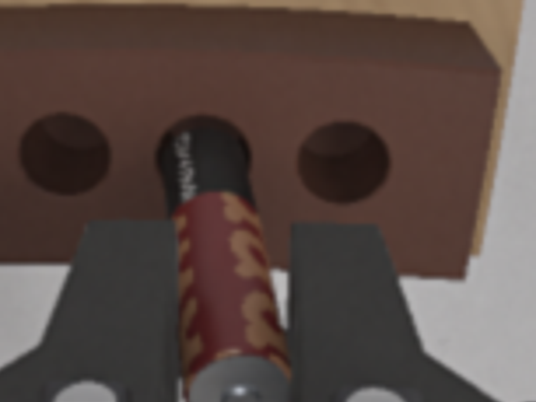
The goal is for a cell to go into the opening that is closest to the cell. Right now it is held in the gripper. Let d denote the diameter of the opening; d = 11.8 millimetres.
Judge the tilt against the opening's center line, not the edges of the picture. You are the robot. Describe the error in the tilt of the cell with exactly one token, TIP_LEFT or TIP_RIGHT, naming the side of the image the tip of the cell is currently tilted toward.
TIP_LEFT

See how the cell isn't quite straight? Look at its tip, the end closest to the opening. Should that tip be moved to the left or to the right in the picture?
Right

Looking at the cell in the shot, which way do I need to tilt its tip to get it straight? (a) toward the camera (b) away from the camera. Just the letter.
b

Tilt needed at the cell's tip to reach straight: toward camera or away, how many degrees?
Away, 4°

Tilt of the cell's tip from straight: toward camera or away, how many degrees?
Toward, 4°
